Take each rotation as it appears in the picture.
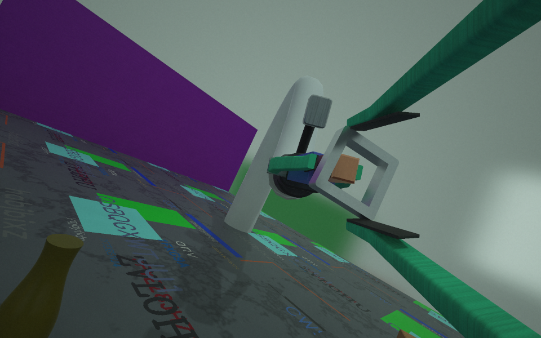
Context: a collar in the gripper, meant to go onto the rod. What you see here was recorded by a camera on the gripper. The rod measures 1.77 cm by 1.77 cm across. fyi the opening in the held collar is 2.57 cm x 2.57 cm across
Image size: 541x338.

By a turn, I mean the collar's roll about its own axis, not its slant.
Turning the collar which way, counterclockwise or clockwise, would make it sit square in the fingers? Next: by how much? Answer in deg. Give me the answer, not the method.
Counterclockwise, 31°
